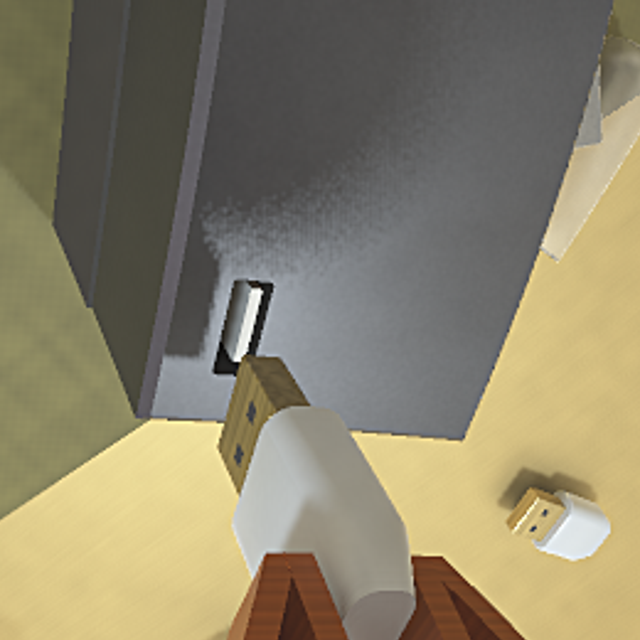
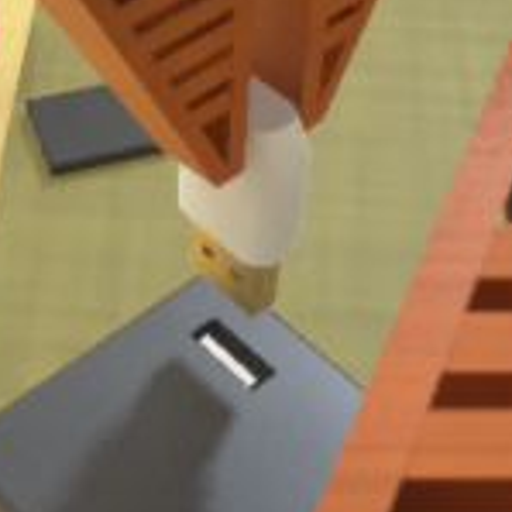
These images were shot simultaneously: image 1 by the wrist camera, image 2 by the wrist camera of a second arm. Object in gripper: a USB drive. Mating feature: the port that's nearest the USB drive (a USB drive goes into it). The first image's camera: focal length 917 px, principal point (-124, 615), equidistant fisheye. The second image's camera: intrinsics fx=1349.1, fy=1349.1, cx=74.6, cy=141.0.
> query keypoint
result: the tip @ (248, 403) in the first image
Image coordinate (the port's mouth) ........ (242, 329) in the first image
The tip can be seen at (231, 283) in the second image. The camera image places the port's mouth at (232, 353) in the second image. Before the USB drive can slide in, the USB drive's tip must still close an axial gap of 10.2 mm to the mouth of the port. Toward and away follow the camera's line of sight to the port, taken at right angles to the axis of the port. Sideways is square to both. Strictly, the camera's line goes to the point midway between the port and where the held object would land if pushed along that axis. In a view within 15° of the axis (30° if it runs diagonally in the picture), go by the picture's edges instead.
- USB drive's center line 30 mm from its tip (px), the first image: (351, 613)
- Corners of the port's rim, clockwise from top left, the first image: (234, 278), (275, 282), (250, 377), (211, 374)
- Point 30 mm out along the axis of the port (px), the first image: (343, 502)
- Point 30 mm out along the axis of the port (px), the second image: (248, 202)
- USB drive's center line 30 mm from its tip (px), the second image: (247, 118)
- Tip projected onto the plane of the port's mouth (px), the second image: (226, 330)
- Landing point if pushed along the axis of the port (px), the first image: (220, 352)
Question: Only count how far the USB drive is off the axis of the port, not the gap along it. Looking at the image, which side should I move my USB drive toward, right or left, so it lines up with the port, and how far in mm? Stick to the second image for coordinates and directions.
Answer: Right, 1.1 mm
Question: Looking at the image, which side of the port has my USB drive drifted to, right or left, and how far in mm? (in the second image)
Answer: Left, 1.1 mm
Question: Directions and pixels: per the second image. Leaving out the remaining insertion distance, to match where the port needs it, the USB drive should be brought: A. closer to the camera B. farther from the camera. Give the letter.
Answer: A
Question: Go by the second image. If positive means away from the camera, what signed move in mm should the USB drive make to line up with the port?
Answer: -3.7 mm
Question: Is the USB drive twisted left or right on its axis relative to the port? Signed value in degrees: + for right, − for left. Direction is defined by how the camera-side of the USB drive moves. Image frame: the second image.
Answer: 0
